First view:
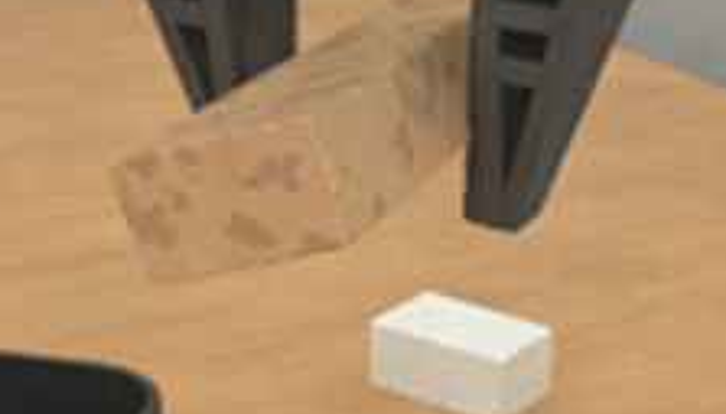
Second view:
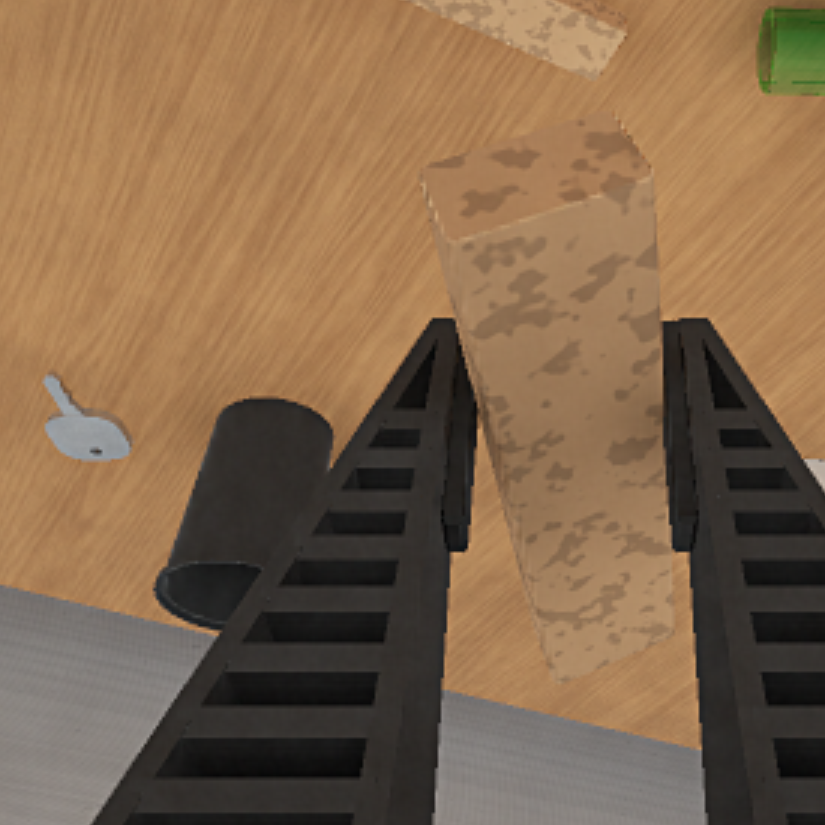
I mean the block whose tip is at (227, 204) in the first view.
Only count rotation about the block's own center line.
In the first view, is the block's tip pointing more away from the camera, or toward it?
Toward
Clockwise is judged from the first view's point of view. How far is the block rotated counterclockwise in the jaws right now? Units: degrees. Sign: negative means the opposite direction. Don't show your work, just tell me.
+21
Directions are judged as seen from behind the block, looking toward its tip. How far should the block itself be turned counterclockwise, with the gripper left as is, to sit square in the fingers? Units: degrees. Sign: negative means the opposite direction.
+21
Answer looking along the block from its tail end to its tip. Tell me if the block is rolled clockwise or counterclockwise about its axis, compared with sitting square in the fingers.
Clockwise
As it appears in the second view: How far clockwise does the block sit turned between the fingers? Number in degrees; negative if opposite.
-21
